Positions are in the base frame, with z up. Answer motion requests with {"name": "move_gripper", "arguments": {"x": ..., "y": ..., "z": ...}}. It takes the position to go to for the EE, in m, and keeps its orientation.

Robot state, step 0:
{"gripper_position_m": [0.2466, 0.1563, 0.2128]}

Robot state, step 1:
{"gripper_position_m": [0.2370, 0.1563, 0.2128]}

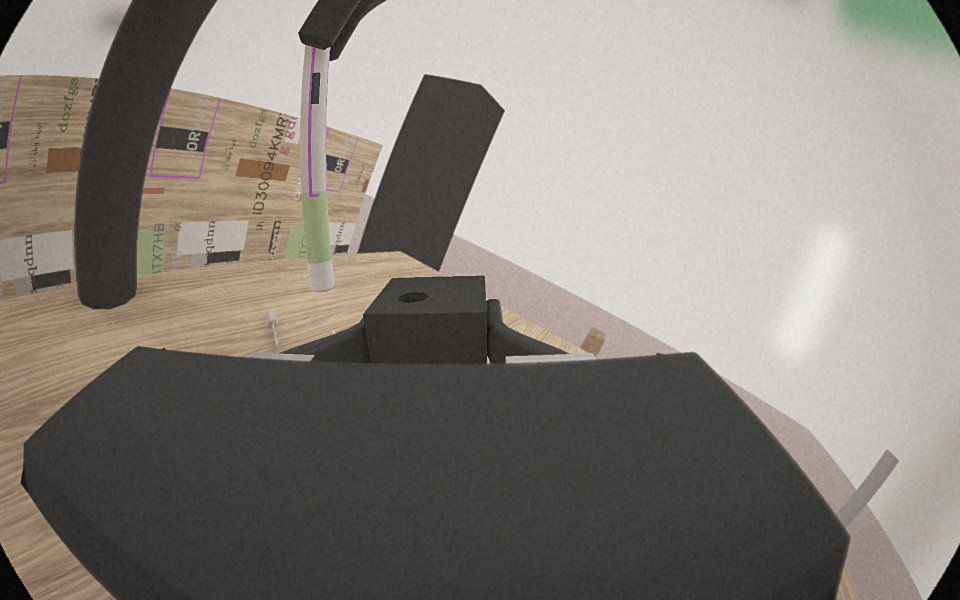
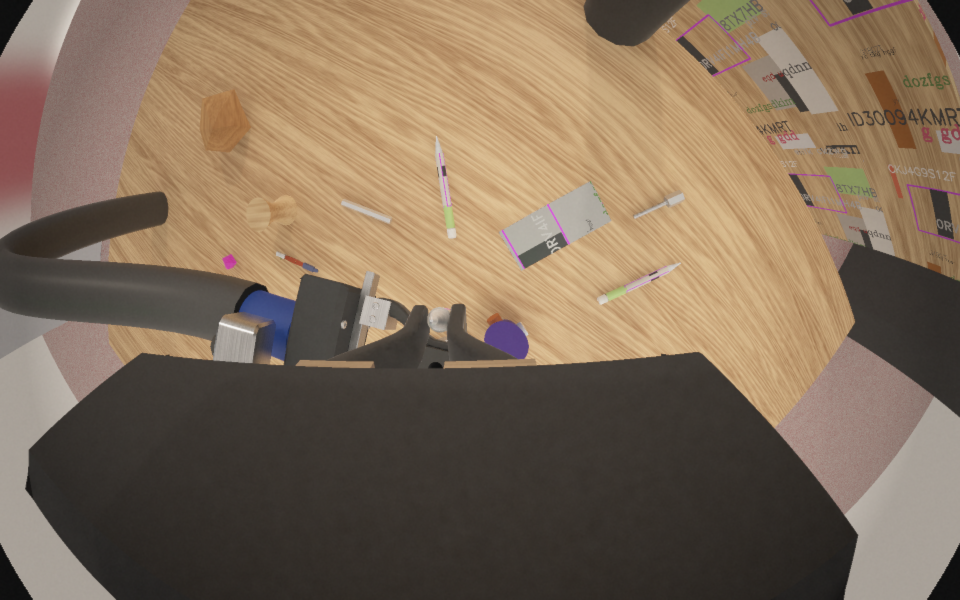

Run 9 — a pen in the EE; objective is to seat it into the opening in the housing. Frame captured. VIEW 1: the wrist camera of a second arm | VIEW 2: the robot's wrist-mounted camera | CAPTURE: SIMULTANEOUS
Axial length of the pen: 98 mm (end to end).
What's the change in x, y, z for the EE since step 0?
[-0.0096, 0.0000, 0.0000]

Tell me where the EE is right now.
[0.2370, 0.1563, 0.2128]
